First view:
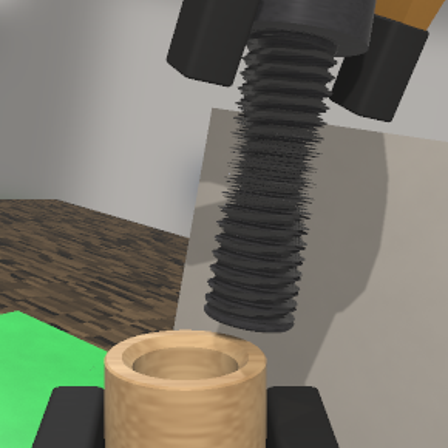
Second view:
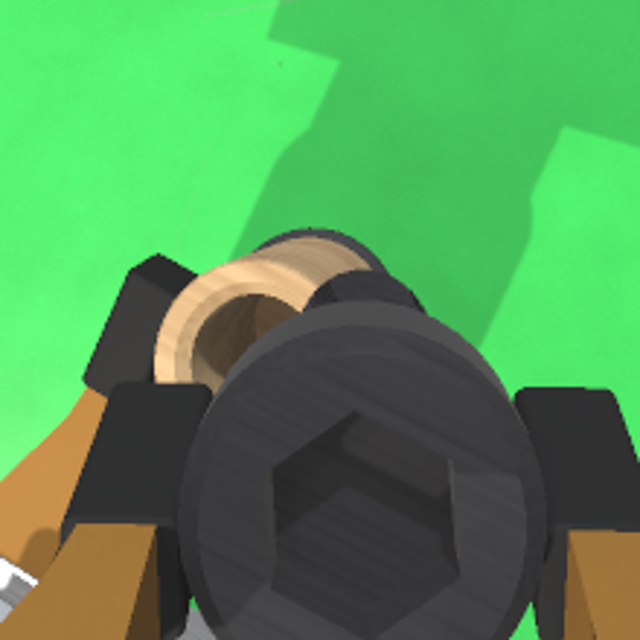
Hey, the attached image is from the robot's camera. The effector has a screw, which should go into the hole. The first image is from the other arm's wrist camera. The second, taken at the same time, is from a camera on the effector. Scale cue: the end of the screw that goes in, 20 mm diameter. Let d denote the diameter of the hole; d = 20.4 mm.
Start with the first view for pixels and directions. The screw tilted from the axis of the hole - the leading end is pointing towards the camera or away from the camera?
Towards

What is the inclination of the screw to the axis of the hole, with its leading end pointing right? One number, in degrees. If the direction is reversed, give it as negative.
-9

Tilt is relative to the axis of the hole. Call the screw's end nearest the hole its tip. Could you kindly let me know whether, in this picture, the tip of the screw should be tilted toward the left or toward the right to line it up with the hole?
The tip should be tilted toward the right.
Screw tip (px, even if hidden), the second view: (363, 336)
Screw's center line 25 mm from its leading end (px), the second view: (363, 379)
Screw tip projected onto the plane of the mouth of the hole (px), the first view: (247, 334)
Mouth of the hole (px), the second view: (252, 365)
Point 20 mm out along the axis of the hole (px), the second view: (214, 394)

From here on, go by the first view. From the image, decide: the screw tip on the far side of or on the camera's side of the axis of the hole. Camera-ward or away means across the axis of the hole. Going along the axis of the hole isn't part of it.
Far side
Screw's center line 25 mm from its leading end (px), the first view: (266, 202)
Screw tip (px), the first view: (247, 318)

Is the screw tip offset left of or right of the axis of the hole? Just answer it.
Right
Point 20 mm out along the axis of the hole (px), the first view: (185, 251)
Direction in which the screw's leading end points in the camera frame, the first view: [-0.16, 0.99, 0.02]
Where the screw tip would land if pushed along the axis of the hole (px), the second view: (366, 332)
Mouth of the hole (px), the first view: (185, 354)

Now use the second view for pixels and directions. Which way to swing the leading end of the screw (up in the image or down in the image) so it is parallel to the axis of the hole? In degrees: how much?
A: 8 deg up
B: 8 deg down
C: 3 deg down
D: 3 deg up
C

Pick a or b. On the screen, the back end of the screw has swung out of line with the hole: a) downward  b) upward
a
